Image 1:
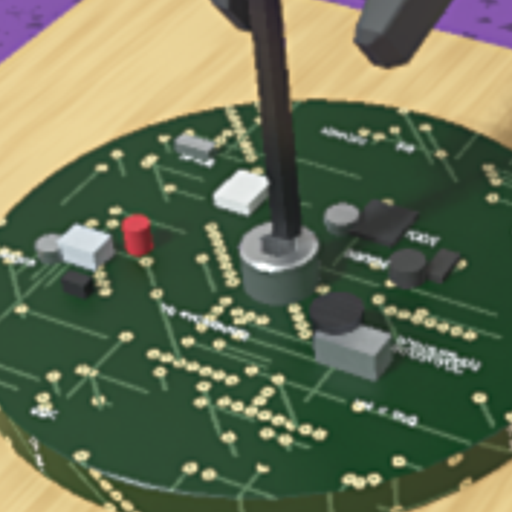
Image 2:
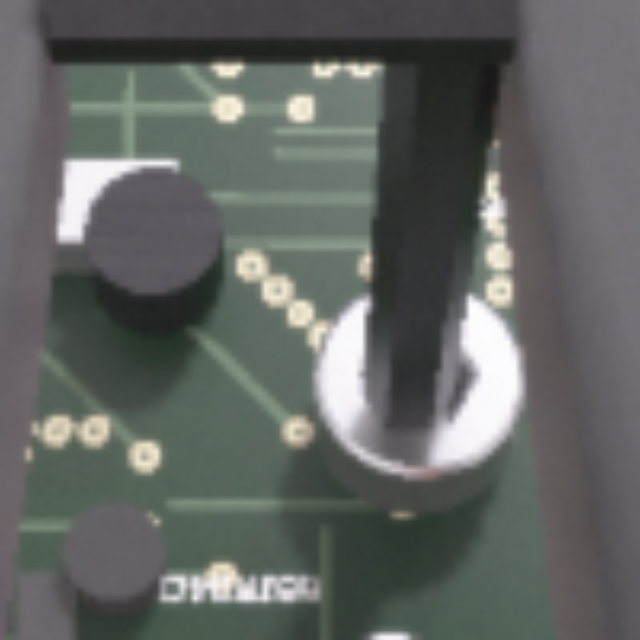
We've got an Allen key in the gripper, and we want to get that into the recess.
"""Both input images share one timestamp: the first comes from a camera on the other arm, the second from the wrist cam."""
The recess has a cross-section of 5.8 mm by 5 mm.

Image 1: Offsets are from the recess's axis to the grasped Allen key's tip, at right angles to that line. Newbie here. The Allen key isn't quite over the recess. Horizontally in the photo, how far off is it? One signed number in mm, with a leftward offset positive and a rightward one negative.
-2 mm
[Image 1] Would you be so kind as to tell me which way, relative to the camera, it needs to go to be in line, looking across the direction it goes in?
Toward the camera
